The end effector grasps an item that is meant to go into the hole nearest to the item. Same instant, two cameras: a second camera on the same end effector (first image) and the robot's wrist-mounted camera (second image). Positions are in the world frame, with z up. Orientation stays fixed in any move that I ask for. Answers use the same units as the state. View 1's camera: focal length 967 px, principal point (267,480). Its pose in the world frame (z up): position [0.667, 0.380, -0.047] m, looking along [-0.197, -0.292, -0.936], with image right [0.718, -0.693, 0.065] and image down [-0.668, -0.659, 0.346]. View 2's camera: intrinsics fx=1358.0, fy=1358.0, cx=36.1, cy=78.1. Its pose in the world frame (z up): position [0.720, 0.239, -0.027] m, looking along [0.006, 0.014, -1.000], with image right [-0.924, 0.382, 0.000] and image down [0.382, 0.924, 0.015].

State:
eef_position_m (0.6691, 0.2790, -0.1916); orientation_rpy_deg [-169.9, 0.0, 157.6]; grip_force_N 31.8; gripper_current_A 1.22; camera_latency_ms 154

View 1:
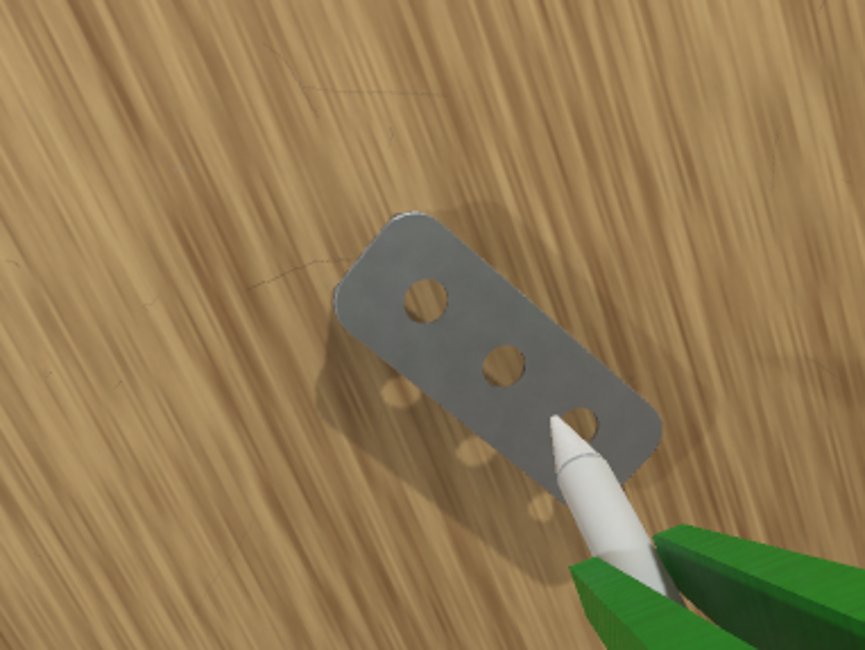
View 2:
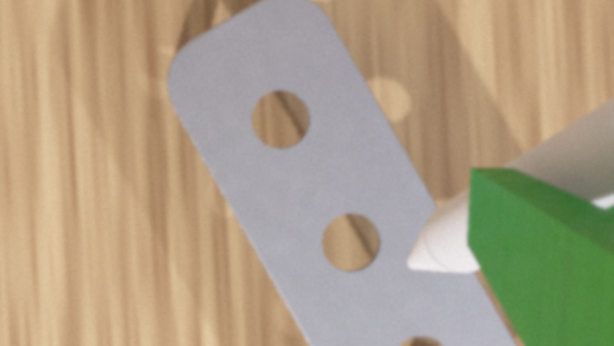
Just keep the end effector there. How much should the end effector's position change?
(0.0000, 0.0000, 0.0000)
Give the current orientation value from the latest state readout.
[-169.9, 0.0, 157.6]
